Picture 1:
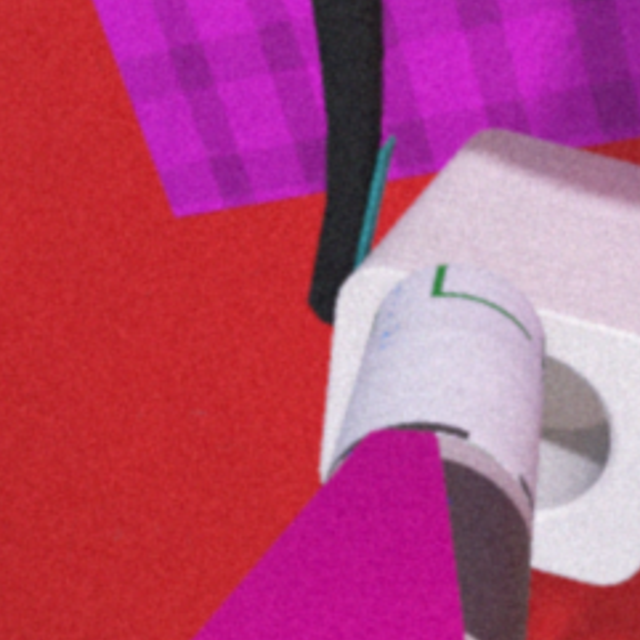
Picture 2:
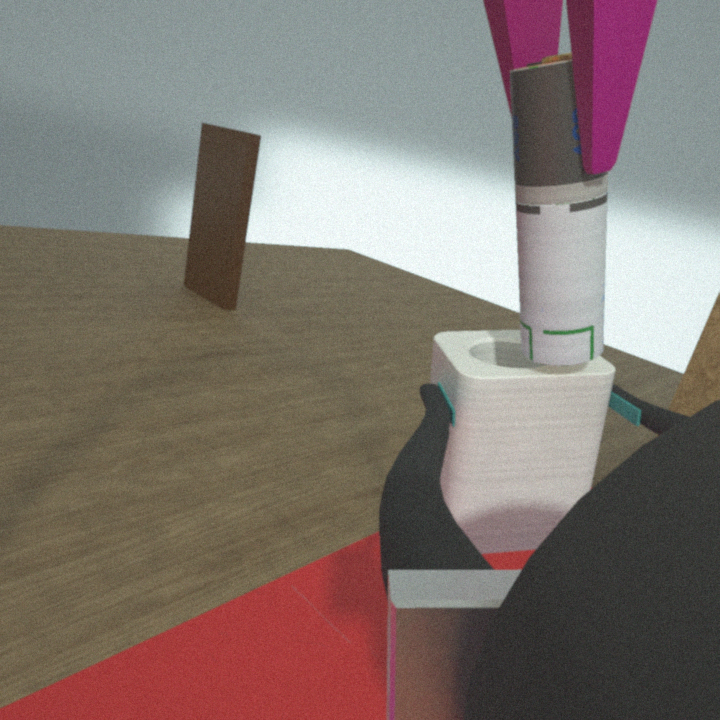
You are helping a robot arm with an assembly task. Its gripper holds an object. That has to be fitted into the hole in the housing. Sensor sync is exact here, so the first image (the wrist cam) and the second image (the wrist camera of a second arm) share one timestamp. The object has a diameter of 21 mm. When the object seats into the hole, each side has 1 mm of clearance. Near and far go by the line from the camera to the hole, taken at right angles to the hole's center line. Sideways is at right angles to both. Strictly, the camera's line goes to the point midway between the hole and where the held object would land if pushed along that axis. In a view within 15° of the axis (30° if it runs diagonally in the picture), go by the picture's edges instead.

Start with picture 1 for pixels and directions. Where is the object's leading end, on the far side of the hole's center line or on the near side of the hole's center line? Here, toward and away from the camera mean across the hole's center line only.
near side

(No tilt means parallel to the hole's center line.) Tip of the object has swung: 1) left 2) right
1
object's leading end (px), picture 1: [458, 344]
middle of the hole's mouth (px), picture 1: [521, 437]
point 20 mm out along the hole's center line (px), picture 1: [483, 516]
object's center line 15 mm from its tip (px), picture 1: [448, 402]
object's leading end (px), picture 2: [561, 349]
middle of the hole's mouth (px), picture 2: [509, 351]
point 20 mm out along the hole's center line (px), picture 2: [517, 285]
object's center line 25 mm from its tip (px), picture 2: [560, 259]
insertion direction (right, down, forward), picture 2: [-0.02, 0.93, 0.38]
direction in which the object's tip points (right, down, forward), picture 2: [0.16, 0.90, 0.42]
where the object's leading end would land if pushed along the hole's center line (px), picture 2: [558, 368]
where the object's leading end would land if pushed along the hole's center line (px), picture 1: [471, 325]
